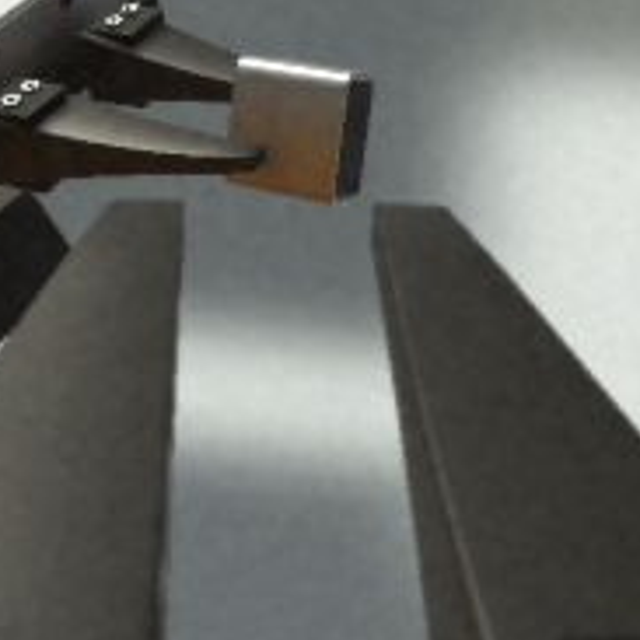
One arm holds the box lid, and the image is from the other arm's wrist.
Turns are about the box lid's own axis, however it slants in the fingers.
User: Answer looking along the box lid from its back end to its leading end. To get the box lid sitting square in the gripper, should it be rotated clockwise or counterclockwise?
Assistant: clockwise
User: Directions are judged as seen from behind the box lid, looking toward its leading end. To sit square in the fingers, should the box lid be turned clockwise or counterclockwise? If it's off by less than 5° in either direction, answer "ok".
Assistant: clockwise
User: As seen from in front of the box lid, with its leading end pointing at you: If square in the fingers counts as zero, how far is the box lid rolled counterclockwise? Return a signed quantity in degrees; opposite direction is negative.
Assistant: -28
